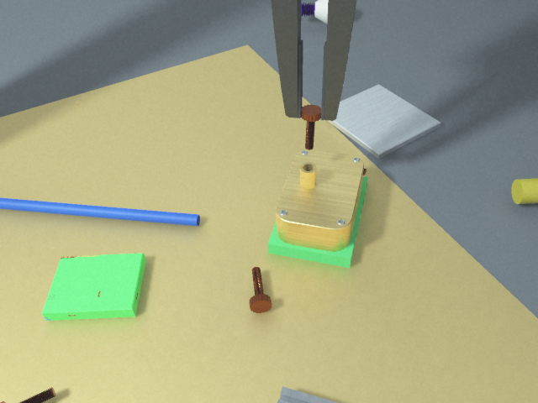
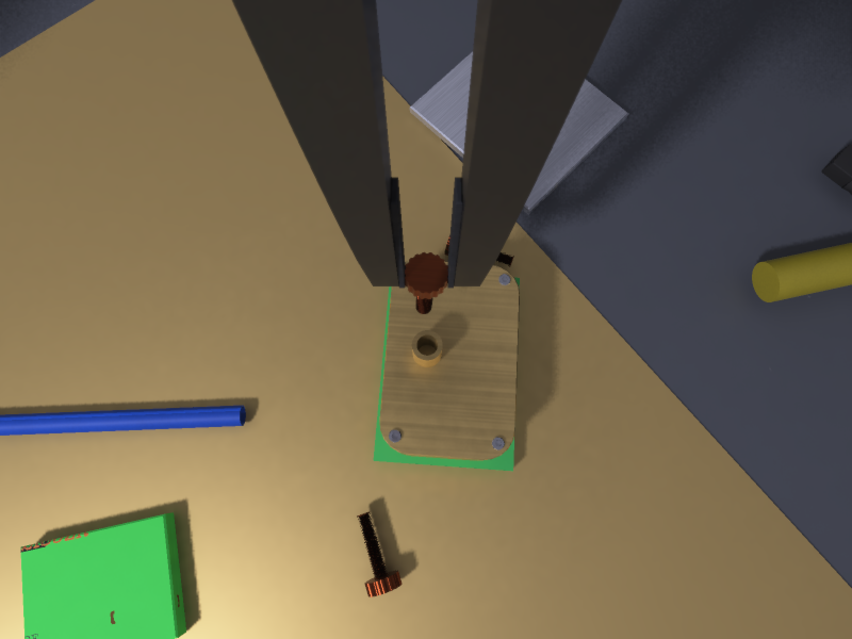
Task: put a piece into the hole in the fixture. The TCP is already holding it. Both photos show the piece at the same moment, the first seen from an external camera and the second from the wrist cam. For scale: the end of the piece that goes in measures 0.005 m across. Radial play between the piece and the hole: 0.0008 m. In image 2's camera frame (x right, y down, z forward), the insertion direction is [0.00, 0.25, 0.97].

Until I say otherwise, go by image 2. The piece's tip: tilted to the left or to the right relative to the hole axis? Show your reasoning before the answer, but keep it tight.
Tip at (423, 307)
20 mm back along its center line: (425, 281)
If it were straight, that would be at (423, 287)
The difference has a component of 2.4 px to the right
At about 3.66 px/mm, that's 2.4 / 3.66 = 0.7 mm
Its upper end leans asin(0.7 / 20) = 2° that way, so its tip points to the left
So: Left

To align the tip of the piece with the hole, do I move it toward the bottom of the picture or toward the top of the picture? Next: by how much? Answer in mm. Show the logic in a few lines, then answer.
Tip at (423, 307), hole at (427, 345)
Gap along the axis ≈ 6.2 mm
Pushed straight in, it lands at (423, 312)
Its miss has a component of 32.7 px toward the top of the picture
Scale that way ≈ 3.09 px/mm
Offset = 32.7 / 3.09 = 10.6 mm
So: Down, 10.6 mm

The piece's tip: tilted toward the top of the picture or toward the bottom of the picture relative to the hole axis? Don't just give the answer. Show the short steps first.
Tip at (423, 307)
20 mm back along its center line: (425, 281)
If it were straight, that would be at (423, 287)
The difference has a component of 6.4 px toward the top of the picture
At about 3.48 px/mm, that's 6.4 / 3.48 = 1.8 mm
Its upper end leans asin(1.8 / 20) = 5° that way, so its tip points toward the bottom of the picture
So: Down

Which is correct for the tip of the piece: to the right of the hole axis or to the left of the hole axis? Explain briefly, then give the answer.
Tip at (423, 307), hole at (427, 345)
Gap along the axis ≈ 6.2 mm
Pushed straight in, it lands at (423, 312)
Its miss has a component of 3.3 px to the left
Scale that way ≈ 3.18 px/mm
Offset = 3.3 / 3.18 = 1.0 mm
So: Left
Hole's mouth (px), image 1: (308, 167)
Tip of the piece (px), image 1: (309, 148)
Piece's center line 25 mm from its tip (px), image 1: (311, 110)
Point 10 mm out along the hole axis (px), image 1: (308, 154)
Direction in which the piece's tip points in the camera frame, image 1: [0.00, 0.77, 0.64]
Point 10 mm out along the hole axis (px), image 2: (427, 338)
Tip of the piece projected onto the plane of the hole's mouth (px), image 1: (309, 156)

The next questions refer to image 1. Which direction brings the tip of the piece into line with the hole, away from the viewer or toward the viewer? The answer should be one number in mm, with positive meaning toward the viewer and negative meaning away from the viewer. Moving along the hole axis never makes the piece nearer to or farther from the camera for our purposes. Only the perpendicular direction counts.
10.6
